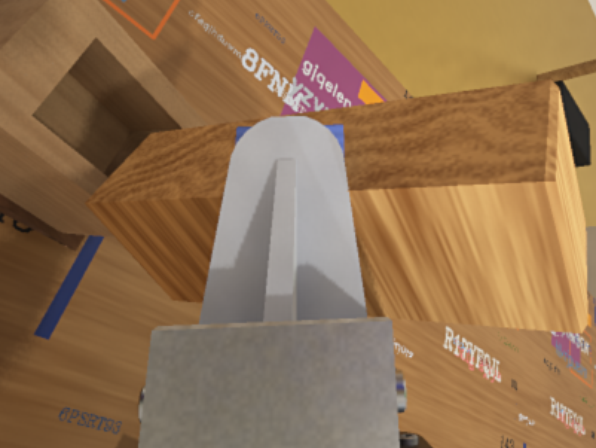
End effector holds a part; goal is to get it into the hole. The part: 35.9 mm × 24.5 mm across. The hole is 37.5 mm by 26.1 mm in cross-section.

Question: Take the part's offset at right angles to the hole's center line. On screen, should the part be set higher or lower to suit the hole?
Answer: higher

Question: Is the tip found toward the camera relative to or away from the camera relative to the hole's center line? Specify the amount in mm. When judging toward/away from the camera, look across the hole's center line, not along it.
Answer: Away, 4.4 mm

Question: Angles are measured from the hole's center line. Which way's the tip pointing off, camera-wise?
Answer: Away from the camera.

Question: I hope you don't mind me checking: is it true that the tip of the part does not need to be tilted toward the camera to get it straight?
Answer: No

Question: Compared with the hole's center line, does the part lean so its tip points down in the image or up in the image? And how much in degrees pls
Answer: Down, 4 degrees

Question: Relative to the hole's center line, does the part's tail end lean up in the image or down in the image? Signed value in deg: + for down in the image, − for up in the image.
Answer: -4

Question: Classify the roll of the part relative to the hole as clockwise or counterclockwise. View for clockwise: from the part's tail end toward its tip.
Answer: Clockwise

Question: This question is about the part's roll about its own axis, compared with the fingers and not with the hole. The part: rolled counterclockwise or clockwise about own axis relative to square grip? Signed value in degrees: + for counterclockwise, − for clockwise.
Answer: -28

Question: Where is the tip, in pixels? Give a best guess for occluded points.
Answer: (158, 217)

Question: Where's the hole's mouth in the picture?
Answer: (118, 123)

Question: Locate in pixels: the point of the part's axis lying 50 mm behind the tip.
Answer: (322, 213)

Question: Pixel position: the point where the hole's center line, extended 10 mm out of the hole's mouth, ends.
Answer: (146, 121)

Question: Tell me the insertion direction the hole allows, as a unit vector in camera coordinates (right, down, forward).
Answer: [-0.90, 0.04, 0.43]

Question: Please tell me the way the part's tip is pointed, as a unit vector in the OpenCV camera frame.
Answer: [-0.88, 0.10, 0.46]

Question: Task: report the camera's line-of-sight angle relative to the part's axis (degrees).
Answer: 41 degrees

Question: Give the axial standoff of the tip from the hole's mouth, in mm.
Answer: 11.0 mm

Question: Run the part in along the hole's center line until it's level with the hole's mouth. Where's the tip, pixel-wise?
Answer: (128, 215)

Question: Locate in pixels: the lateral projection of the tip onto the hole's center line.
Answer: (149, 121)
